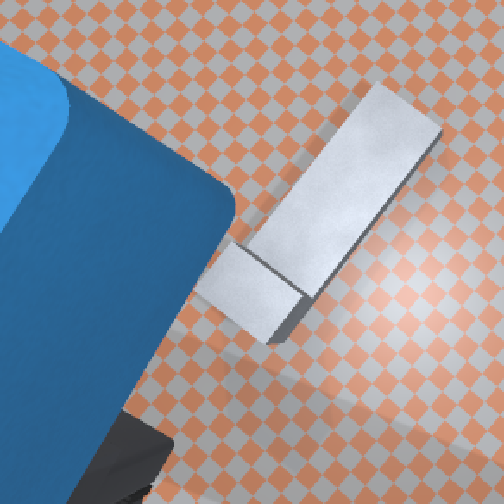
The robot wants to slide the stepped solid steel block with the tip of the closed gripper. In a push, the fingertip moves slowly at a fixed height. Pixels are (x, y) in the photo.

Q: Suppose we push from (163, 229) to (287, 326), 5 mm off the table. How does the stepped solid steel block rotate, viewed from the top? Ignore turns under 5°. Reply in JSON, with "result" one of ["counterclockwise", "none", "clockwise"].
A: {"result": "counterclockwise"}

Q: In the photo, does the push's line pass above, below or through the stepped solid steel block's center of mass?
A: Below it

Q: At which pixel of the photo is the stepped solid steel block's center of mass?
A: (311, 232)

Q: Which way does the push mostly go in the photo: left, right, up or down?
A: right
